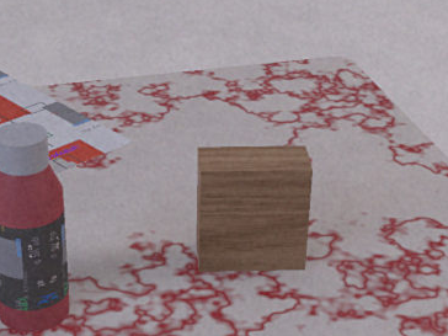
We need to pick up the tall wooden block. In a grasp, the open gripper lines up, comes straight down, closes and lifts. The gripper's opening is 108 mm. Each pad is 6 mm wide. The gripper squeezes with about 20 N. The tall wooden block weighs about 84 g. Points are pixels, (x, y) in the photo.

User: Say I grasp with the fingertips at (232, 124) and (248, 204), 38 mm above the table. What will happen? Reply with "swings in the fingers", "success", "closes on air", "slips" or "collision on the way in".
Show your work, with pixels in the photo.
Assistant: Way in: a finger hits the tall wooden block at (246, 159).
Answer: collision on the way in
